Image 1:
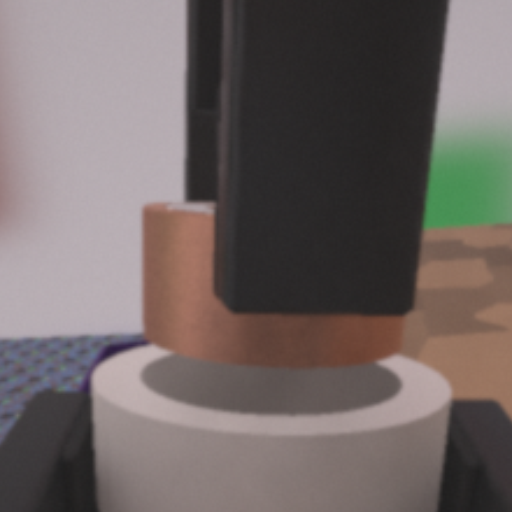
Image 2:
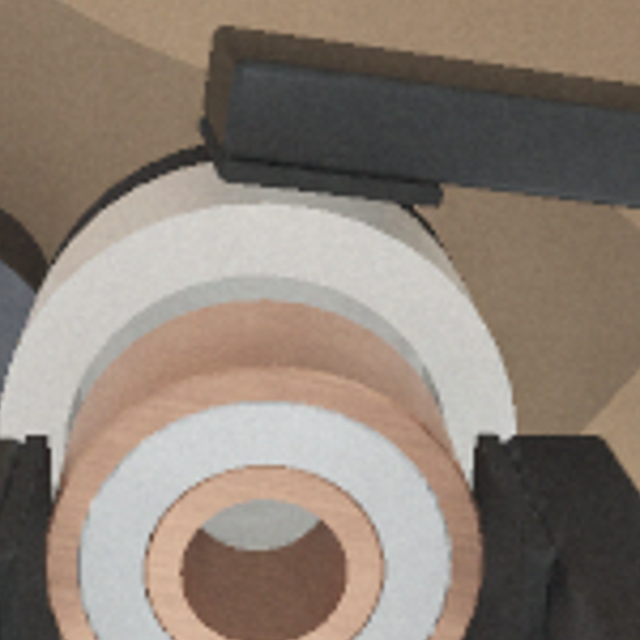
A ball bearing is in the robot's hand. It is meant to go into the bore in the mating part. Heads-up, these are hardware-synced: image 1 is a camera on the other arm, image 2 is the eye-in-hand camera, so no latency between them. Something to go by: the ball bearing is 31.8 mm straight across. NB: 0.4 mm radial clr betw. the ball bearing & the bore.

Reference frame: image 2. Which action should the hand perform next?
It's lined up and straight, so guide it straight in.
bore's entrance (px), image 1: [271, 374]
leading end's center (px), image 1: [272, 334]
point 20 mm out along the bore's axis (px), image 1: [277, 209]
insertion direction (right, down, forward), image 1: [-0.03, 0.95, 0.32]
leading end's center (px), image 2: [258, 485]
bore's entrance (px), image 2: [255, 458]
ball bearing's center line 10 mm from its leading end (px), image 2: [261, 543]
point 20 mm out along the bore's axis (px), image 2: [262, 578]
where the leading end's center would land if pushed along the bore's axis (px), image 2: [256, 458]
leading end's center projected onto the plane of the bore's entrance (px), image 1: [271, 374]
